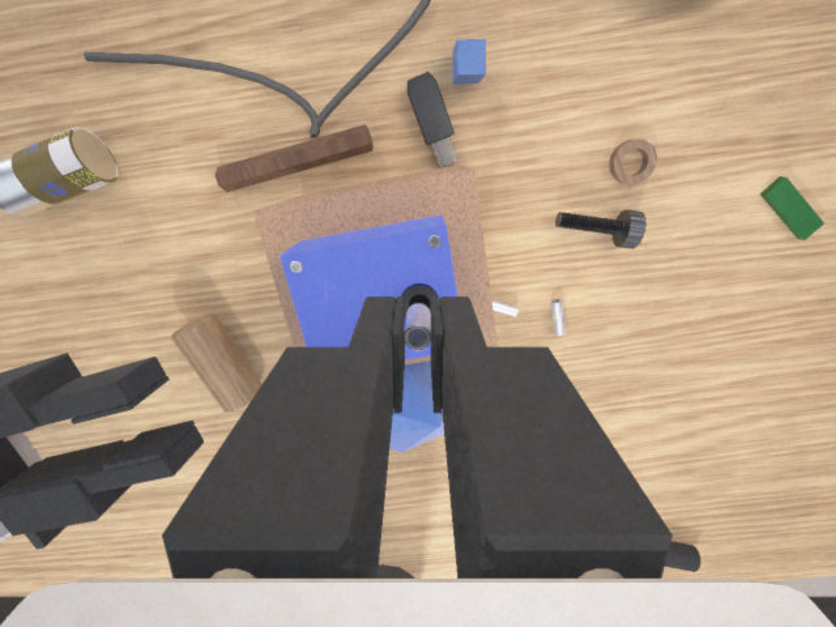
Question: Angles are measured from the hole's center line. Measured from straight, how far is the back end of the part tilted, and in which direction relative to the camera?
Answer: 3°, toward the camera

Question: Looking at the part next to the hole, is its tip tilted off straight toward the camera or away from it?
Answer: Its tip is tilted off away from the camera.

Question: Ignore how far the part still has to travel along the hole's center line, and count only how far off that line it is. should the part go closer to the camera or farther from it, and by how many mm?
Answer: farther from the camera, 3.6 mm

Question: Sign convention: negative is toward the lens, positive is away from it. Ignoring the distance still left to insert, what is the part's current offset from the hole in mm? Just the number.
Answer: -3.6

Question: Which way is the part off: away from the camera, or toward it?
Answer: toward
